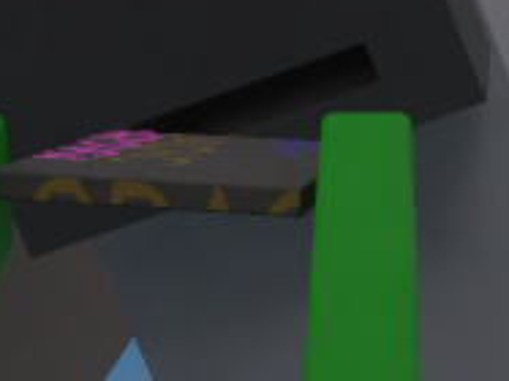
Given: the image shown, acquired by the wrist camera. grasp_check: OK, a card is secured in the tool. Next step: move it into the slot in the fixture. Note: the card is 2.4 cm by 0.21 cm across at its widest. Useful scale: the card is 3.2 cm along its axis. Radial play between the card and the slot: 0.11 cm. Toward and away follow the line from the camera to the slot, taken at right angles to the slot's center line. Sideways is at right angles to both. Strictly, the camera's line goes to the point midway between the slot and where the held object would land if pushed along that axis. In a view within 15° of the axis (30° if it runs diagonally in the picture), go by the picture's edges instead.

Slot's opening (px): x=254, y=103
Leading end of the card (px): x=234, y=148
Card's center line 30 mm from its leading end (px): x=149, y=190
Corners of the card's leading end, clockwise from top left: x=112, y=130, x=359, y=143, x=359, y=166, x=111, y=152
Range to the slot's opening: 16.1 cm
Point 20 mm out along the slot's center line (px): x=214, y=186
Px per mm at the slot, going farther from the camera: 9.2
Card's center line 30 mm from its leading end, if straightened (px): x=158, y=306
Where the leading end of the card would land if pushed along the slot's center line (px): x=255, y=104
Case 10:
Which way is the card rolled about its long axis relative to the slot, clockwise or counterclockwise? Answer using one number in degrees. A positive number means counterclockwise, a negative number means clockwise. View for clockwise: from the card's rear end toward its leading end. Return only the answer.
-22
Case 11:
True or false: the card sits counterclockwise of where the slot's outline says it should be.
False.
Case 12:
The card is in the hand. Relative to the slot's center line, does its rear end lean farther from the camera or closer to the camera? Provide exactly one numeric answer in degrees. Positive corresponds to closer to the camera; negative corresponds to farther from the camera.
15
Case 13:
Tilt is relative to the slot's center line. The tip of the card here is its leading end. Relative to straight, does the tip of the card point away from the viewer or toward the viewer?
away
